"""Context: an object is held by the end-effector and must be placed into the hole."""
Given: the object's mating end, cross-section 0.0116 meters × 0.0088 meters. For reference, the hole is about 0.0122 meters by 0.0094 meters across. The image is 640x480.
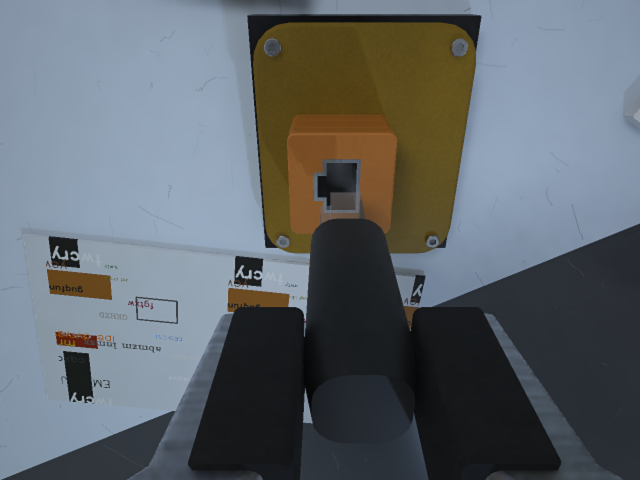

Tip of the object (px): [344, 215]
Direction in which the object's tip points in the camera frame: [0.00, -0.47, 0.88]
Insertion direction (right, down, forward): [0.00, -0.47, 0.88]
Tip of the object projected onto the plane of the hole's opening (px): [343, 198]
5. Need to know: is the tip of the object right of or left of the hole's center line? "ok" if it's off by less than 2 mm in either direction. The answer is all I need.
ok
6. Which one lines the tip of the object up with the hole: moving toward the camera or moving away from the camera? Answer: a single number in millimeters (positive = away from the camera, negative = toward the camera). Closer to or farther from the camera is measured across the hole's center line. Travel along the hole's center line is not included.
-3.1
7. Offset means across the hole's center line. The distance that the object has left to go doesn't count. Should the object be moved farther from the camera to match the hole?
No
